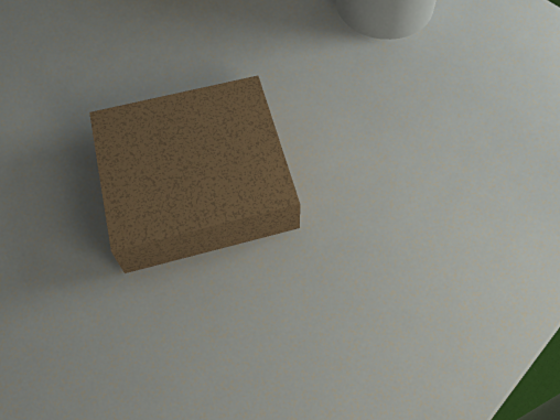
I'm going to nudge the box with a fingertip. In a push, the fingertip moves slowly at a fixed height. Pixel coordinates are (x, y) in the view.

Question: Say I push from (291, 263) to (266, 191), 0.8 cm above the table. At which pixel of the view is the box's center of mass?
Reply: (194, 170)

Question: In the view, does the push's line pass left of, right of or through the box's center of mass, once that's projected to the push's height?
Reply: Right of it

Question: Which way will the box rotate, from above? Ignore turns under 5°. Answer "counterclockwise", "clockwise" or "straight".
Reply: counterclockwise
